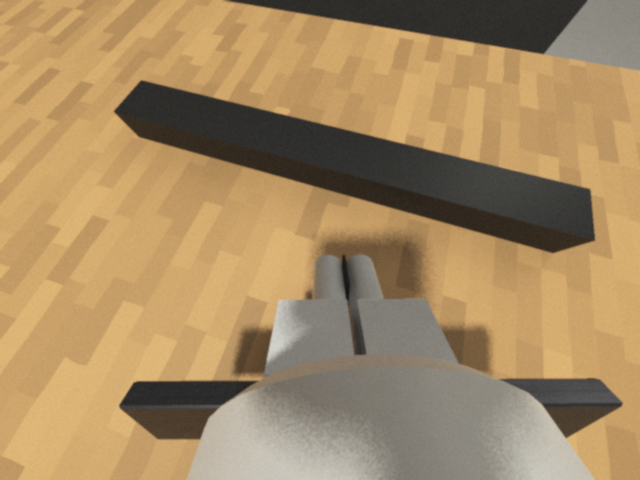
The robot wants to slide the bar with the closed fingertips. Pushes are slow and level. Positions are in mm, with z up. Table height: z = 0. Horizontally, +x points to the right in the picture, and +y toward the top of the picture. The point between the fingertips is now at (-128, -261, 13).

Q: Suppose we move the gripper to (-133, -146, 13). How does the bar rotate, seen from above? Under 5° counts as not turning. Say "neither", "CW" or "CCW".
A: CCW

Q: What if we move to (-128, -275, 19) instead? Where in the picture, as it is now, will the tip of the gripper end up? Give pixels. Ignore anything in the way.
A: (345, 294)

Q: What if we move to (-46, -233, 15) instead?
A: (500, 211)
